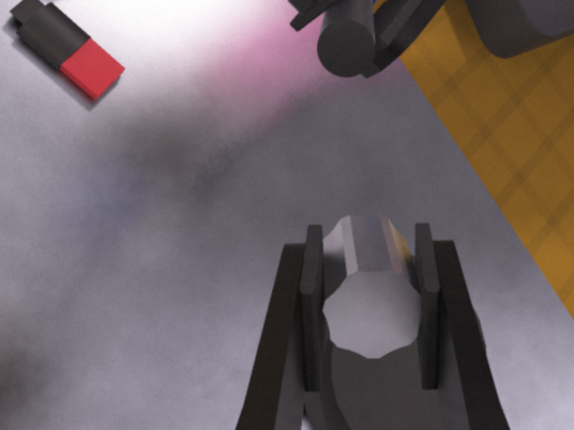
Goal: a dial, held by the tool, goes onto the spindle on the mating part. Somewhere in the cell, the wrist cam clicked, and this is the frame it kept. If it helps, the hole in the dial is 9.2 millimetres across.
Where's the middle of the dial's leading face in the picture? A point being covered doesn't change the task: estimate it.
(363, 252)
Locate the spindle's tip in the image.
(346, 49)
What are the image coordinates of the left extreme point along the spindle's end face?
(316, 48)
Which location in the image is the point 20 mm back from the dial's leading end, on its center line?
(374, 313)
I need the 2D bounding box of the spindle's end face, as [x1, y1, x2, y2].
[317, 19, 375, 77]
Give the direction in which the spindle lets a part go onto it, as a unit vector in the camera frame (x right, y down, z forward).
[-0.01, -0.42, 0.91]
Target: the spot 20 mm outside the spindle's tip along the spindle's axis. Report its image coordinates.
(342, 87)
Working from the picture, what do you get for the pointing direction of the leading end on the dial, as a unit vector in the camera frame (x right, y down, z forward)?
[-0.09, -0.36, 0.93]
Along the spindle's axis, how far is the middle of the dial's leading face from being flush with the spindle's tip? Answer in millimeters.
Hard to tell when looking along the axis: roughly 0 to 6 mm. A side view would help.
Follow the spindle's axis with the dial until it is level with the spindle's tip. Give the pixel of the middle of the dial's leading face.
(363, 241)
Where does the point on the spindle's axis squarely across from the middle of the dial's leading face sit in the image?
(345, 54)
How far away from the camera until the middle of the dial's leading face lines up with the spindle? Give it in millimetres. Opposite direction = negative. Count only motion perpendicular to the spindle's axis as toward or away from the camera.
-33.4
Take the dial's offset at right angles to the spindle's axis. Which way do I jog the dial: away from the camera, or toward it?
toward
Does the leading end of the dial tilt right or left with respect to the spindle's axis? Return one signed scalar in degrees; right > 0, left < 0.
-4
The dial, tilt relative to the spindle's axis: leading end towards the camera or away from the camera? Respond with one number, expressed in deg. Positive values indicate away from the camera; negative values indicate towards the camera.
4
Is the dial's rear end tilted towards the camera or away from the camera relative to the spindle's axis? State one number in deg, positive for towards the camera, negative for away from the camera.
4
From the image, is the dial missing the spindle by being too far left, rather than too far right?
No
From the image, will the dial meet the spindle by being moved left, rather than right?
Yes
